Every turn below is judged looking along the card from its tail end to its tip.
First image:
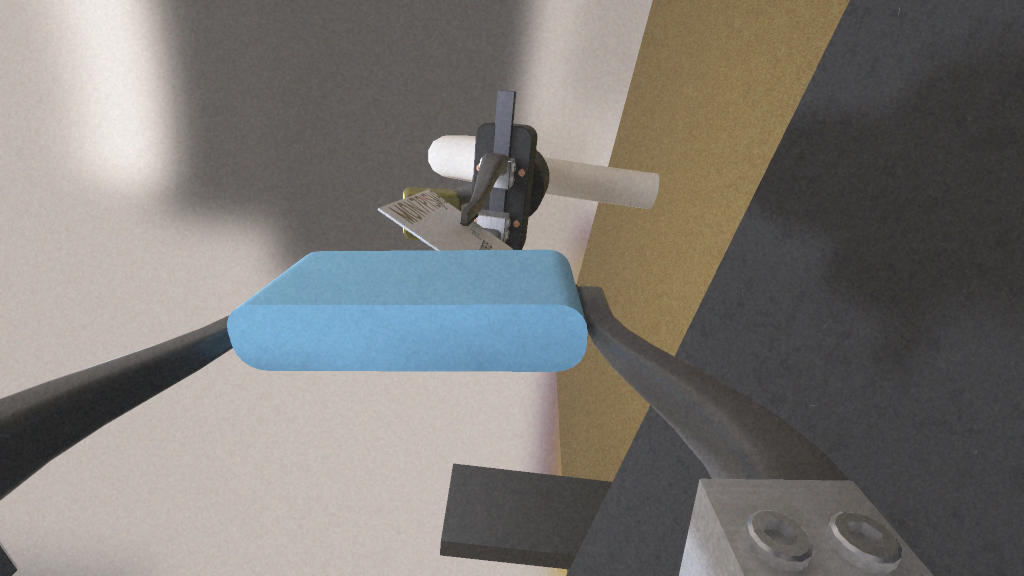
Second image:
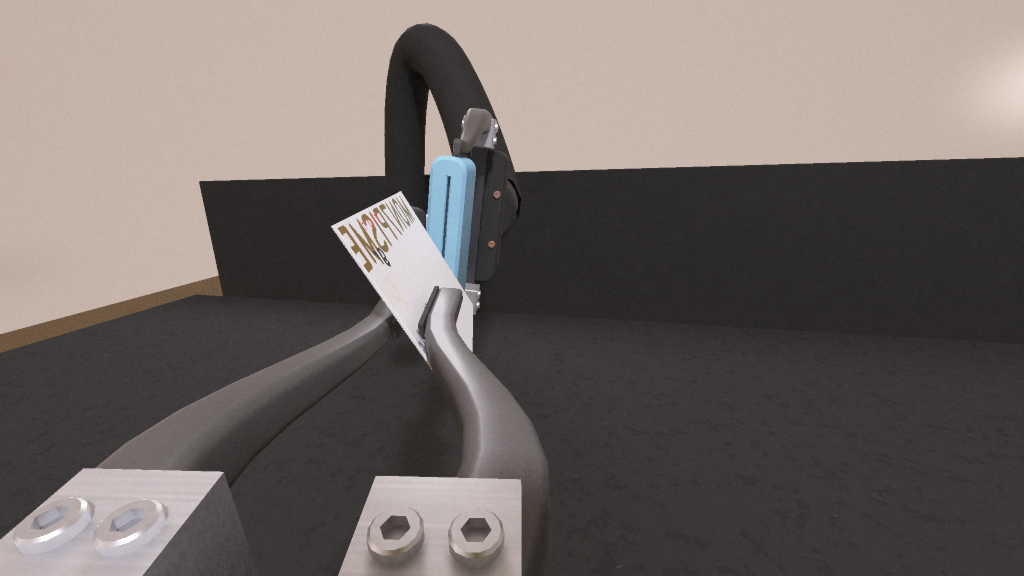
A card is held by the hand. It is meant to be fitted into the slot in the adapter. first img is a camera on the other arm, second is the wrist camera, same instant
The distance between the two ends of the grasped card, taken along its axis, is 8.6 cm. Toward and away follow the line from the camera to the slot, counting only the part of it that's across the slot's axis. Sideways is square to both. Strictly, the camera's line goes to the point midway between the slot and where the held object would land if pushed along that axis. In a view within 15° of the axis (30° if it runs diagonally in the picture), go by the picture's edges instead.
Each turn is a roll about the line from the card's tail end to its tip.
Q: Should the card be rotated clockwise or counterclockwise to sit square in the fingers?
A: clockwise
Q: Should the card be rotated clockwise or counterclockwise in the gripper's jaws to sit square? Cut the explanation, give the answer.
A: clockwise
